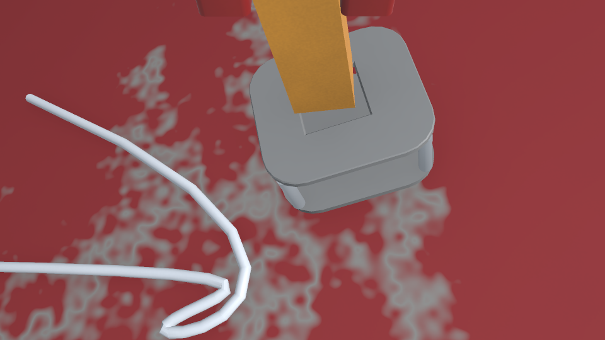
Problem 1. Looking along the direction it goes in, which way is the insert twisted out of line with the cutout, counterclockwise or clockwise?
It's twisted 12° clockwise out of line.

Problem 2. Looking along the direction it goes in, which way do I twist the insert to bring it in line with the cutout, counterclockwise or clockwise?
Twist it 12° counterclockwise.

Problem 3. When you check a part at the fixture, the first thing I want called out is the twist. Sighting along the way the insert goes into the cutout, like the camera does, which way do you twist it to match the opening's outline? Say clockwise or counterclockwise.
counterclockwise

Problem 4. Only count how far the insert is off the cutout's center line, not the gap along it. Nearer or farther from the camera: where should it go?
nearer

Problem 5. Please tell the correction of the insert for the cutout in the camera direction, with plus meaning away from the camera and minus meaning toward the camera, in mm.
-2 mm

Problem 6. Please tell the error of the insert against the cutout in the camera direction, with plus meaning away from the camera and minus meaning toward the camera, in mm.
+2 mm

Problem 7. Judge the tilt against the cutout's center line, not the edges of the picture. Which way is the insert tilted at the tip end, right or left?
Left

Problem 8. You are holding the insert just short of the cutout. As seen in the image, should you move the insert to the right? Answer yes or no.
Yes

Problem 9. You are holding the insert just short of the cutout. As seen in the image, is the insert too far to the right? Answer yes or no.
No
